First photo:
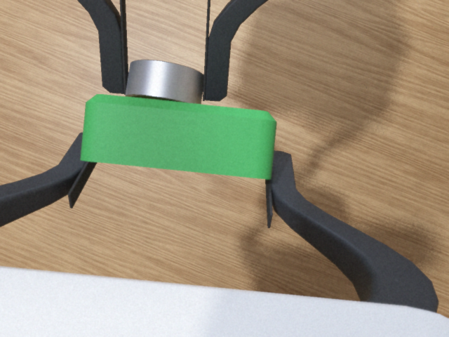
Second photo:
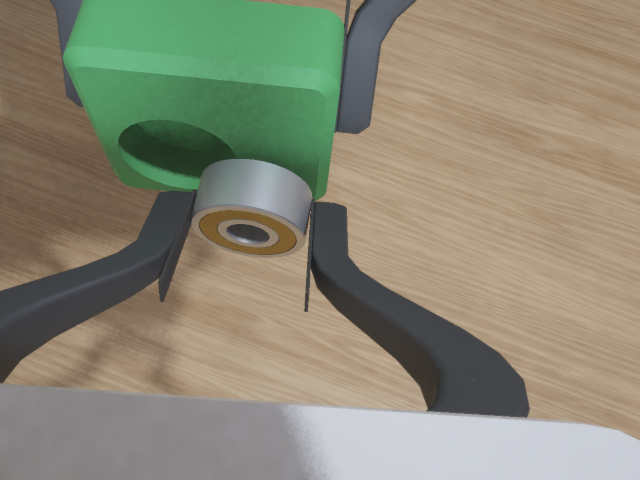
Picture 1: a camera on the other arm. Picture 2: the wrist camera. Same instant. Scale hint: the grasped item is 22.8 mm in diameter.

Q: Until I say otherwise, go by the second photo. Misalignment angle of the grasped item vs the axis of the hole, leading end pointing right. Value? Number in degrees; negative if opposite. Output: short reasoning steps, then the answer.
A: Leading end at [256, 190]
10 mm back along its center line: [247, 234]
If it were straight, that would be at [250, 233]
The difference has a component of 2.1 px left
At about 5.13 px/mm, that's 2.1 / 5.13 = 0.4 mm
Its tail end leans asin(0.4 / 10) = 2° that way, so its leading end points right
Final answer: 2
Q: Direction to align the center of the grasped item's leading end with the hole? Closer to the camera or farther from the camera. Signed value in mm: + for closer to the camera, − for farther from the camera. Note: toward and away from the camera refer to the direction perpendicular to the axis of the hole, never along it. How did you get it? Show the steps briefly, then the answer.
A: The second photo: leading end at [256, 190], hole at [178, 157]
The first photo: leading end at [163, 103], hole at [212, 115]
Let g be the gap along the axis, d the offset away from the second photo's camera, and s the offset to the right in the second photo
s ≈ 16.2 mm
In the second photo it looks 2.7 mm out along the axis: 0.84 g + 0.54 d - 0.04 s = 2.7
In the first photo it looks 2.1 mm out along the axis: 1.0 g - 0.09 d - 0.02 s = 2.1
Solving: g = 2.6 mm, d = 2.1 mm
Final answer: 2.1
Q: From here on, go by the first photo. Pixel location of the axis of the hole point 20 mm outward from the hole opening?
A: [219, 46]
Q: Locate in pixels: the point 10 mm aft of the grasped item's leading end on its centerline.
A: [168, 70]
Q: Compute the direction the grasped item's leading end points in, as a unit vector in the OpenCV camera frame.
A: [-0.15, 0.99, 0.00]
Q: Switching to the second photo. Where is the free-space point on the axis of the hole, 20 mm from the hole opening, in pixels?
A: [158, 248]
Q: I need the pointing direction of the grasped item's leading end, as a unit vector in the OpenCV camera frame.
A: [0.12, -0.90, 0.43]
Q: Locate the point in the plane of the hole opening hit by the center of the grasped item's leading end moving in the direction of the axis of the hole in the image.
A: [258, 179]
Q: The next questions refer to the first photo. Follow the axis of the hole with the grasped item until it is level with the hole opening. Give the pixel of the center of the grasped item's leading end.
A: [162, 111]
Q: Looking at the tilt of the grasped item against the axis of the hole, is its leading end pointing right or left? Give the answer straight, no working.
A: Left
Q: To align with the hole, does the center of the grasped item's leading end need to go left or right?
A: Right
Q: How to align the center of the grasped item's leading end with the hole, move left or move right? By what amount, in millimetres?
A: Right, 15.0 mm
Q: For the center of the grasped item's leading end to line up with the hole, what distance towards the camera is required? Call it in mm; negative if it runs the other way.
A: 6.6
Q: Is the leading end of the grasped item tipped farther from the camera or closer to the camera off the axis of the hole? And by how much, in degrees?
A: Closer, 1°
